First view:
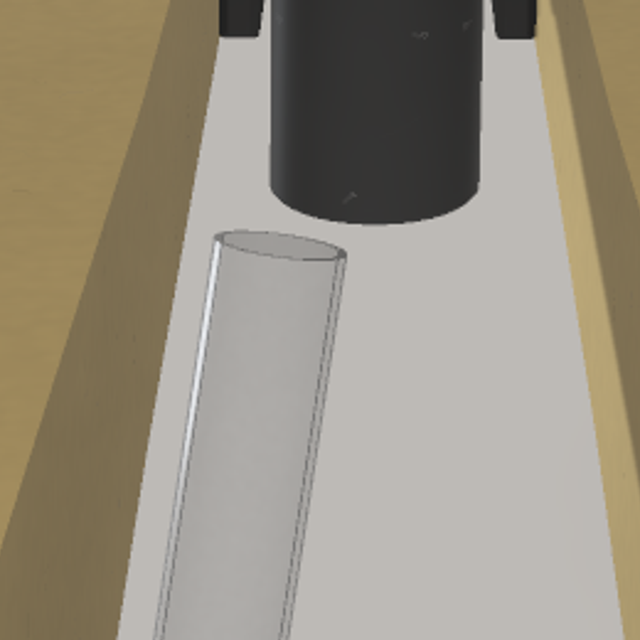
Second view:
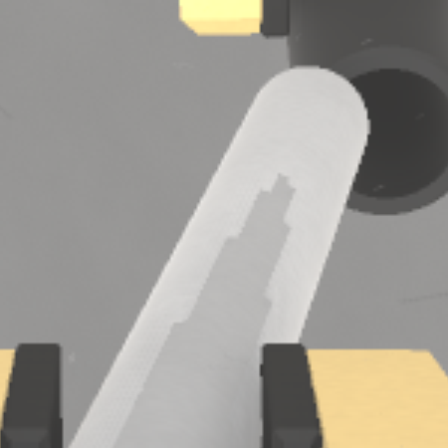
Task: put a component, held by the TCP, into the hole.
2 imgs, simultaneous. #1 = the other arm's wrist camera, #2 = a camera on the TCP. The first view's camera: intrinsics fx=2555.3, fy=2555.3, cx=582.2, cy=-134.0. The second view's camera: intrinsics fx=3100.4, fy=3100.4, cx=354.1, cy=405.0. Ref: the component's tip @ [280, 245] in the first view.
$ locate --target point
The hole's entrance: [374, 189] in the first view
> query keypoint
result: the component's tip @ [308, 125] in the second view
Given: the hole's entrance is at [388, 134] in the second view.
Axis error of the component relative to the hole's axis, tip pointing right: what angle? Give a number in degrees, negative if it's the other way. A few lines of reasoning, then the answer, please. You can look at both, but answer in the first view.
Tip at [280, 245]
20 mm back along its center line: [233, 557]
If it were straight, that would be at [278, 536]
The difference has a component of 43.7 px left
At about 15.77 px/mm, that's 43.7 / 15.77 = 2.8 mm
Its tail end leans asin(2.8 / 20) = 8° that way, so its tip points right
=> 8
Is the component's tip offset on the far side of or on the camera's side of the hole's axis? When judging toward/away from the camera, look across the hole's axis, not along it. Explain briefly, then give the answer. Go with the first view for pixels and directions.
The first view: tip at [280, 245], hole at [374, 189]
The second view: tip at [308, 125], hole at [388, 134]
Let g be the gap along the axis, d the offset away from the first view's camera, and s the offset to the right in the first view
s ≈ -5.9 mm
In the first view it looks 3.5 mm out along the axis: 0.94 g - 0.34 d - 0.01 s = 3.5
In the second view it looks -1.5 mm out along the axis: 0.41 g + 0.9 d + 0.17 s = -1.5
Solving: g = 3.0 mm, d = -1.9 mm
=> Camera's side
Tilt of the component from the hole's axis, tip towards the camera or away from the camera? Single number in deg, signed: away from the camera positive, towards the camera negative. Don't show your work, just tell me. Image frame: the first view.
11
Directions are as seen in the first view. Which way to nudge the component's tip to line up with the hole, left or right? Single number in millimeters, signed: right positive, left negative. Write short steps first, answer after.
Tip at [280, 245], hole at [374, 189]
Gap along the axis ≈ 3.0 mm
Pushed straight in, it lands at [281, 200]
Its miss has a component of 93.7 px left
Scale that way ≈ 15.91 px/mm
Offset = 93.7 / 15.91 = 5.9 mm
=> 5.9
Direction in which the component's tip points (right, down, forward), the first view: [0.15, -0.99, -0.02]
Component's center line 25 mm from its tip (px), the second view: [272, 210]
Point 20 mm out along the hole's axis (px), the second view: [407, 255]
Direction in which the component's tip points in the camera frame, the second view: [0.08, -0.30, 0.95]
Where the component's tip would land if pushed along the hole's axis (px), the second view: [307, 108]
